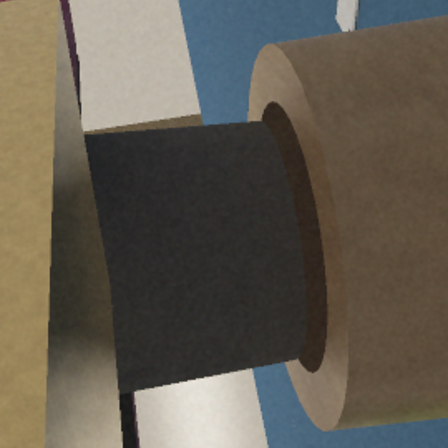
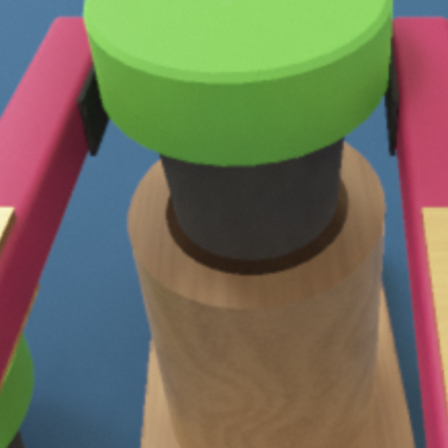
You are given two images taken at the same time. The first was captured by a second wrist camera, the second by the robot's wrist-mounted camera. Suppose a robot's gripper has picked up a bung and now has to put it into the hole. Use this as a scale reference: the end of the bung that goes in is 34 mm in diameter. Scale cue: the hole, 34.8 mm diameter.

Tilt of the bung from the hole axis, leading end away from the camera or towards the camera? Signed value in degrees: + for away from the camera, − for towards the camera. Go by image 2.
0
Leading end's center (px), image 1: (274, 239)
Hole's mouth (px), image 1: (287, 236)
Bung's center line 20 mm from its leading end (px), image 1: (120, 260)
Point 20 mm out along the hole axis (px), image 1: (132, 257)
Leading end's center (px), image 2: (256, 196)
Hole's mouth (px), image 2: (258, 202)
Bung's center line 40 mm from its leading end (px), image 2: (242, 15)
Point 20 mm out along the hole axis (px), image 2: (251, 121)
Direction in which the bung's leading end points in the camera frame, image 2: [0.00, 0.81, 0.59]
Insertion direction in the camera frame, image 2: [0.00, 0.81, 0.59]
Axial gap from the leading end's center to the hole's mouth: 2 mm
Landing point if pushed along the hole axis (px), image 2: (257, 203)
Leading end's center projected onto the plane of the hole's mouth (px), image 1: (287, 237)
